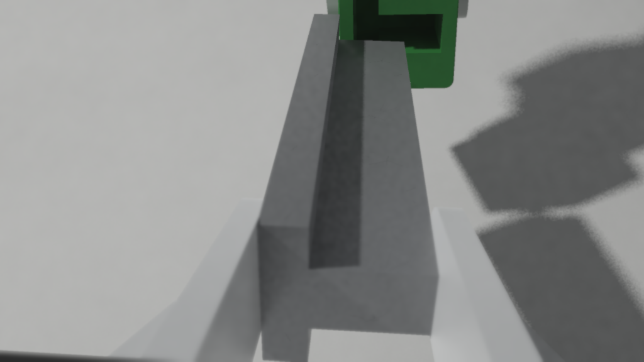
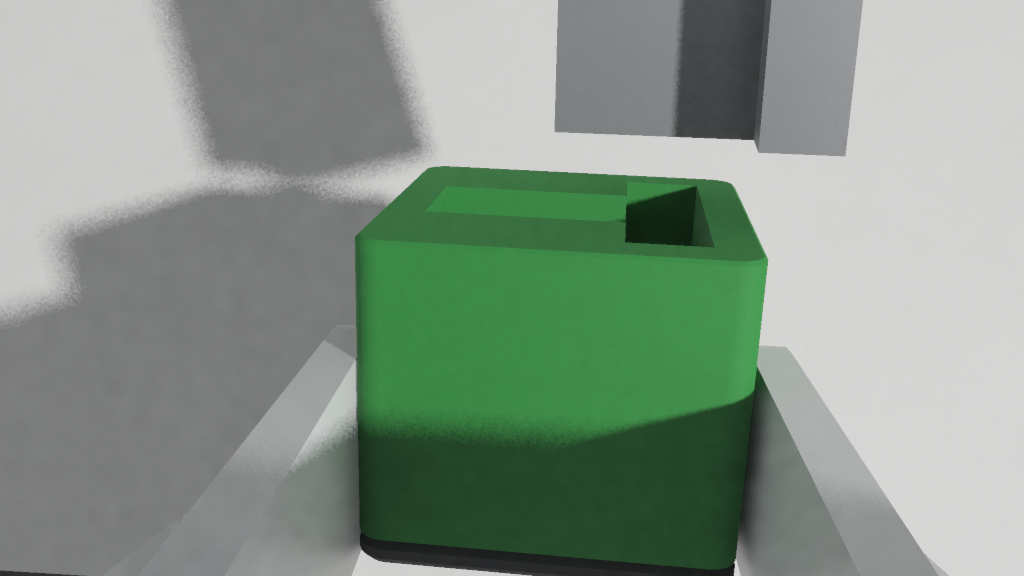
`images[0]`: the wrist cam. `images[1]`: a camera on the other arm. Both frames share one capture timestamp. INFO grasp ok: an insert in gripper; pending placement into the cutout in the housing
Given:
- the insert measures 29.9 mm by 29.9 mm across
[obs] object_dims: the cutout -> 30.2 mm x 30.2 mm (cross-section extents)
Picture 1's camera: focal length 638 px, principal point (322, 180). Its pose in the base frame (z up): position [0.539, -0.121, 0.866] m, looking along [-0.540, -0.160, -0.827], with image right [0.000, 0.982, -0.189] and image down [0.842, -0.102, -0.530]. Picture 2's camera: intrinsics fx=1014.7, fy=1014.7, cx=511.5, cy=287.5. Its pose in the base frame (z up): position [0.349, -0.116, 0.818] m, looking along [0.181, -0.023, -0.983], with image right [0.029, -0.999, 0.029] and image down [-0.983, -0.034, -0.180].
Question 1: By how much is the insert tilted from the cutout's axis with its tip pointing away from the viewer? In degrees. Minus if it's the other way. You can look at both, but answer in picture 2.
0
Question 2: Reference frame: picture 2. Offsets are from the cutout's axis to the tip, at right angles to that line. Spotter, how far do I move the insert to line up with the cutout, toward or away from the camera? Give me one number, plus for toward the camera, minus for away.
+6.0 mm
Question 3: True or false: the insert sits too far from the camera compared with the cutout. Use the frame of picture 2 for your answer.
True
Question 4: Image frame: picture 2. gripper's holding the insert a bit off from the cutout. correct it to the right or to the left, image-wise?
to the left
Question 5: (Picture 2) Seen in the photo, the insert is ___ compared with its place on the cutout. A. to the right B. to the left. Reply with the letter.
A
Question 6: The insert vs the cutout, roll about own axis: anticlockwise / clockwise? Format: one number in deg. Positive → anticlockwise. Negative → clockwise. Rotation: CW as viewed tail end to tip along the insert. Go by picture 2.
-3
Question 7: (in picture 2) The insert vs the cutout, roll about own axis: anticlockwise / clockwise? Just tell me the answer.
clockwise
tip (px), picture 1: (358, 59)
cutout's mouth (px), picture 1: (397, 34)
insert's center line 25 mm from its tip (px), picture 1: (356, 86)
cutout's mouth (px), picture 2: (568, 205)
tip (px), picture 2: (691, 129)
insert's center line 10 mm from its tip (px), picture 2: (697, 39)
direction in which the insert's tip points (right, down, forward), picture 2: [-0.02, 0.96, 0.29]
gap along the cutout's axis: 8.3 mm
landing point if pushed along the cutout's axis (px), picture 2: (685, 200)
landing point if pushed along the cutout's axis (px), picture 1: (358, 51)
